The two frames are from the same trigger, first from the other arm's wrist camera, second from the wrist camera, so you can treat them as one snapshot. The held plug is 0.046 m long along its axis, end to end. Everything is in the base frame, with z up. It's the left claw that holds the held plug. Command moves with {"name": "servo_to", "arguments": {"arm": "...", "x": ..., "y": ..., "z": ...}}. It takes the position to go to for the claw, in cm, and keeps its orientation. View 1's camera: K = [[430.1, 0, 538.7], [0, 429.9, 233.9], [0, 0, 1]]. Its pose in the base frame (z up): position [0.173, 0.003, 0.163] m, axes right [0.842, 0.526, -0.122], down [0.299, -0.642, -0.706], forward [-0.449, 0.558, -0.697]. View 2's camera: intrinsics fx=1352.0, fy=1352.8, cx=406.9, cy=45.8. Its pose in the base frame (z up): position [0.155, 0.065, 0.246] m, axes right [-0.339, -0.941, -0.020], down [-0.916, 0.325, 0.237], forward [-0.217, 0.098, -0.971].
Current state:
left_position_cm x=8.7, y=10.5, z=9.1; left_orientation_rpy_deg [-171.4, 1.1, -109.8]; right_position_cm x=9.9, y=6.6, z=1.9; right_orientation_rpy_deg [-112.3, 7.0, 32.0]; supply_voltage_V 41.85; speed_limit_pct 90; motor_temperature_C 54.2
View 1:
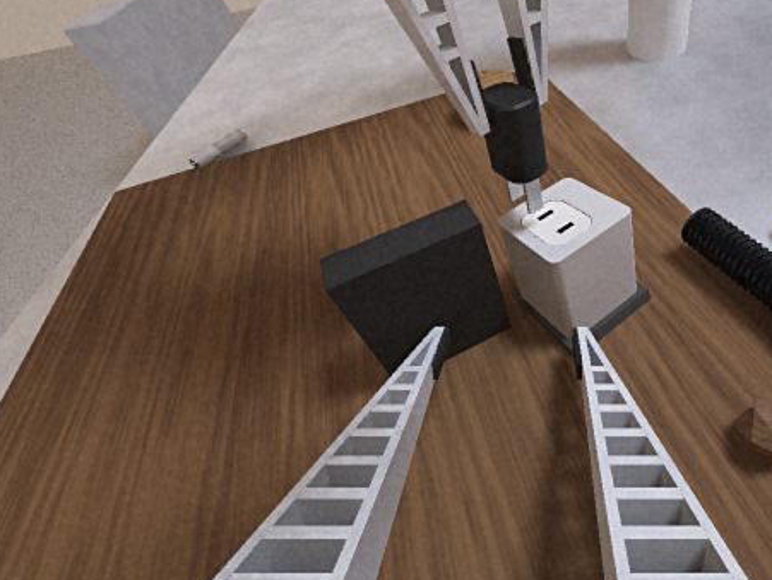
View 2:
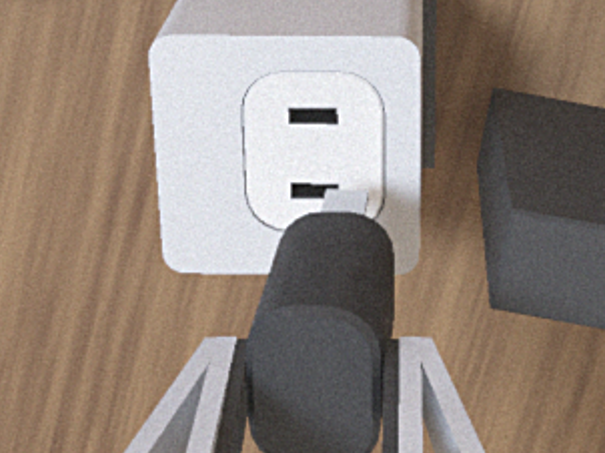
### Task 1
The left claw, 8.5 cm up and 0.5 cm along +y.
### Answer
{"name": "servo_to", "arguments": {"arm": "left", "x": 8.7, "y": 11.0, "z": 17.6}}

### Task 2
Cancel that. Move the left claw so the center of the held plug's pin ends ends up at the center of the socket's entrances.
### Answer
{"name": "servo_to", "arguments": {"arm": "left", "x": 9.9, "y": 10.7, "z": 8.5}}

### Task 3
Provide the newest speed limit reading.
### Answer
90%
